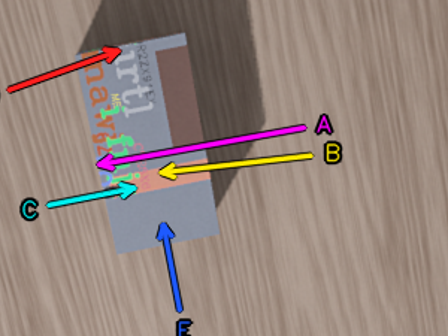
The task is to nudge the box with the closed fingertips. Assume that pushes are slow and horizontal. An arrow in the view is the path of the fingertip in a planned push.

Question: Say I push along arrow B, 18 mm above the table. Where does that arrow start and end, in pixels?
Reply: From (310, 155) to (161, 172)

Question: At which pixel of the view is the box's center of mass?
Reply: (148, 142)

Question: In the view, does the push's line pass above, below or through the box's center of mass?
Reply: Below it

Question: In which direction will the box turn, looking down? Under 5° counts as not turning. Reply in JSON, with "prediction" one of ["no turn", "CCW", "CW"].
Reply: {"prediction": "CW"}
